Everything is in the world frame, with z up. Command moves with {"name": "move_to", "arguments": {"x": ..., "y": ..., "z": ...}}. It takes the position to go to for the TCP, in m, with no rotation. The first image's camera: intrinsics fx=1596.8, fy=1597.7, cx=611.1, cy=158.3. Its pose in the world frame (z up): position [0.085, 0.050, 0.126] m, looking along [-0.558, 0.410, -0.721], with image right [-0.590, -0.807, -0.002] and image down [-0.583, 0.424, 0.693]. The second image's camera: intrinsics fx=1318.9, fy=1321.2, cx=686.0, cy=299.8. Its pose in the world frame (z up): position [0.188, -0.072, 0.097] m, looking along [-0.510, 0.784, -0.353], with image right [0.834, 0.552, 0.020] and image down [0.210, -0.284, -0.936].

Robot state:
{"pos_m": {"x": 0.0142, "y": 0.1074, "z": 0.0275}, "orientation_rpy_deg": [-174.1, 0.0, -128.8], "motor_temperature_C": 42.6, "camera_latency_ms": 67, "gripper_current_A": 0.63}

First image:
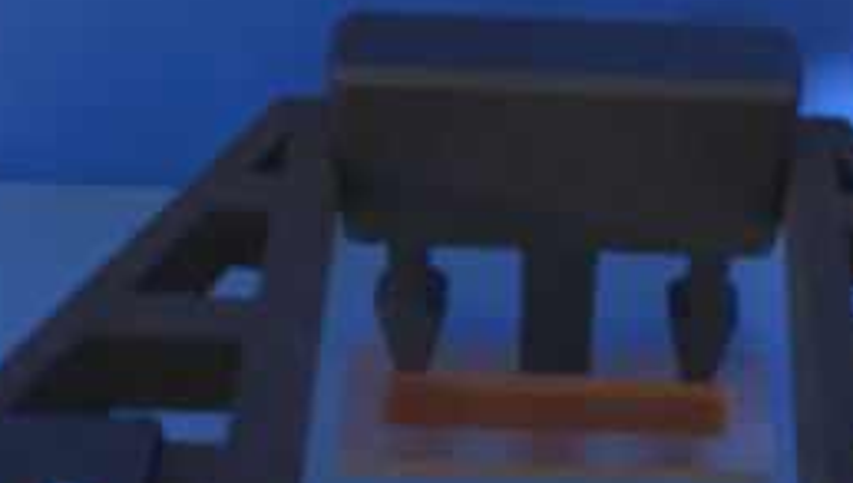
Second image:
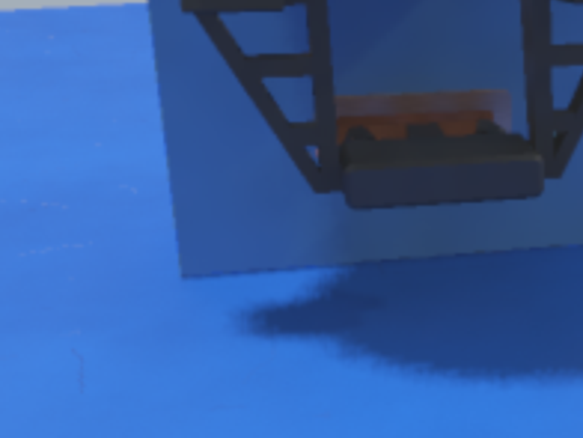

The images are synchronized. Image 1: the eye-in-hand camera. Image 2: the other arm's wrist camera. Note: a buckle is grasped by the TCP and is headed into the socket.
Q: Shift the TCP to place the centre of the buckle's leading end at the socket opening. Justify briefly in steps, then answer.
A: Now at {"x": 0.0142, "y": 0.1074, "z": 0.0275}
Move by {"x": -0.0060, "y": 0.0044, "z": 0.0001}
x: 0.0142 - 0.0060 = 0.0082
y: 0.1074 + 0.0044 = 0.1118
z: 0.0275 + 0.0001 = 0.0276
Answer: {"name": "move_to", "arguments": {"x": 0.0082, "y": 0.1118, "z": 0.0276}}
